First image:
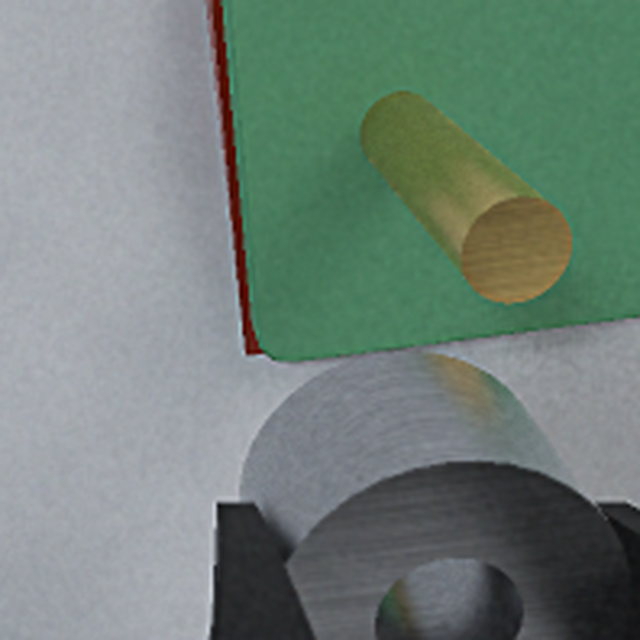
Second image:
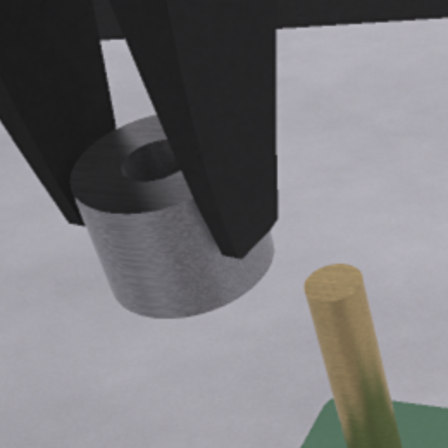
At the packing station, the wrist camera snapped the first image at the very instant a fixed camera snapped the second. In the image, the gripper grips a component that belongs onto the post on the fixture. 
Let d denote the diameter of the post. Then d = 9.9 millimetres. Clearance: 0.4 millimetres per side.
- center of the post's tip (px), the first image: (516, 251)
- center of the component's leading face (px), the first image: (389, 490)
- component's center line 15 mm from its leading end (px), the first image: (433, 587)
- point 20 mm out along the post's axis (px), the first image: (596, 332)
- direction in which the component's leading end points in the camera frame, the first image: [-0.01, -0.44, 0.90]
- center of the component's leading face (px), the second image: (192, 265)
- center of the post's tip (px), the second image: (333, 282)
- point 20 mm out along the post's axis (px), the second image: (307, 181)
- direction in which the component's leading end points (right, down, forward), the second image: [0.17, 0.72, 0.67]
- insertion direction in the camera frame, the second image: [0.17, 0.72, 0.67]
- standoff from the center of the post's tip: 13.7 mm
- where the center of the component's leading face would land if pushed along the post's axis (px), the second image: (215, 331)
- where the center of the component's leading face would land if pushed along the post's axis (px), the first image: (359, 421)

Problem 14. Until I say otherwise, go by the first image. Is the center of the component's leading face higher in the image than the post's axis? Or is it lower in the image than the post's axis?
lower

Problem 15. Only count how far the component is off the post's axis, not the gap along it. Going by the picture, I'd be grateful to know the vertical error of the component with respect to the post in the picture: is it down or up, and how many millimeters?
Down, 16.9 mm

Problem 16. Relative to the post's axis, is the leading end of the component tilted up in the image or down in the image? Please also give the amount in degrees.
0°

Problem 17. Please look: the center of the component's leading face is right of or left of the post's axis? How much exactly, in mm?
left, 12.6 mm

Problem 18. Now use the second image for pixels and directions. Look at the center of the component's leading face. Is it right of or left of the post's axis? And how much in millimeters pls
left, 20.7 mm
